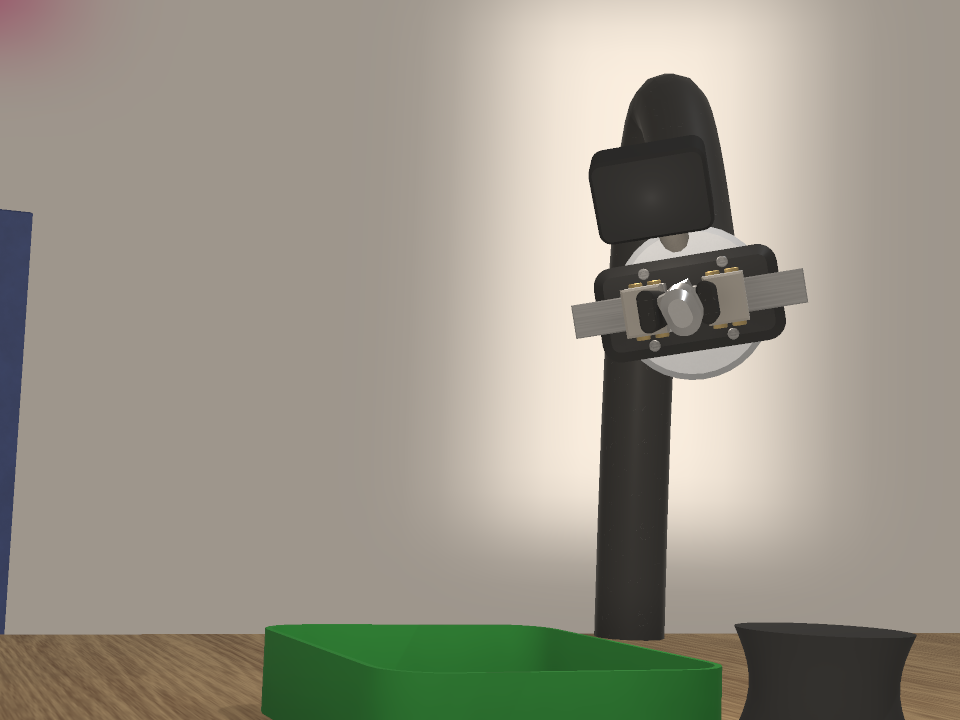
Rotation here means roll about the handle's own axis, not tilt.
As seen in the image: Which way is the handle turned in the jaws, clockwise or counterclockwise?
counterclockwise
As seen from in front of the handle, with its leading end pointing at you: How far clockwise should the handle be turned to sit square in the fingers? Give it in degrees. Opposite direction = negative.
+18
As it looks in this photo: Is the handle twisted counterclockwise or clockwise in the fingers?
counterclockwise
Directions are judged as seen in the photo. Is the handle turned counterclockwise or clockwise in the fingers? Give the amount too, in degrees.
18° counterclockwise
